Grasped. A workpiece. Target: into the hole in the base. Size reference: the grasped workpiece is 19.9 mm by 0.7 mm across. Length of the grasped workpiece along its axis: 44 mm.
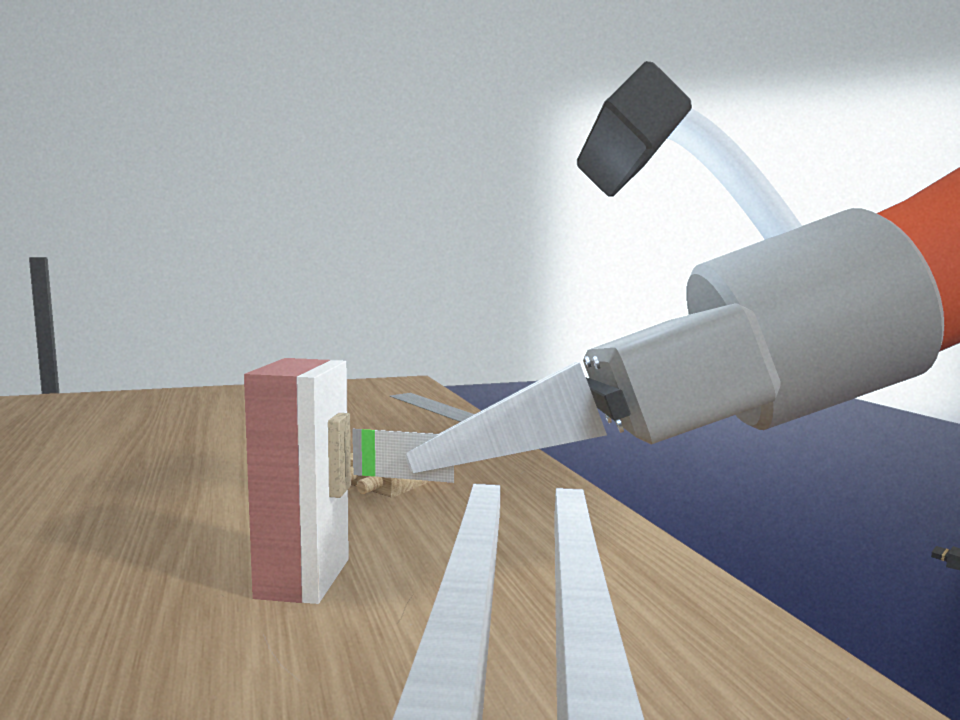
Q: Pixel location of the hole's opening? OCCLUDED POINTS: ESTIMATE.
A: (345, 455)
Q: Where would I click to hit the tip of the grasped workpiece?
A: (353, 451)
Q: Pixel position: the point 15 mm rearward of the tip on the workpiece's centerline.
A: (386, 454)
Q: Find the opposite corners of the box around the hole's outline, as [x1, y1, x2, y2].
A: [344, 431, 346, 478]
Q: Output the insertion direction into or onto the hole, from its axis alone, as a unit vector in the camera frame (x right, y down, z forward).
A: [-0.99, -0.04, 0.11]
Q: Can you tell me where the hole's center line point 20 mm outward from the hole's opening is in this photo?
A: (391, 457)
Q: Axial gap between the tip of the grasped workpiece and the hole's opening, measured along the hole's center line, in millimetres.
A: 4.0 mm
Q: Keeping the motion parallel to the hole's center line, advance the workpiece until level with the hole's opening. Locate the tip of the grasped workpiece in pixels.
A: (344, 451)
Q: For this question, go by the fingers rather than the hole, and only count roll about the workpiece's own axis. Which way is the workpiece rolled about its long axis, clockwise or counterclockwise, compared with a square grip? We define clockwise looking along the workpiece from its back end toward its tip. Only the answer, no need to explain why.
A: Counterclockwise
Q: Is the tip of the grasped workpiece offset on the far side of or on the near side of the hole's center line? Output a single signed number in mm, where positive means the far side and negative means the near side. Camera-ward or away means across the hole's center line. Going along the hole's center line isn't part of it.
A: -2.3
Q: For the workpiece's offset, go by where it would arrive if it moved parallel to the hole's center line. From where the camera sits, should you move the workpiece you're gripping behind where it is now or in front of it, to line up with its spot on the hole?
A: Behind
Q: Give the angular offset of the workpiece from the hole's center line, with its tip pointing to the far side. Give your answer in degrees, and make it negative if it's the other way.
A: +7
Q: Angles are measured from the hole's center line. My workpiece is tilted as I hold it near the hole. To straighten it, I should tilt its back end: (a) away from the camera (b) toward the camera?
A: a
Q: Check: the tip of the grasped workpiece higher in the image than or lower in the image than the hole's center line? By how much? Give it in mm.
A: Higher, 1.5 mm
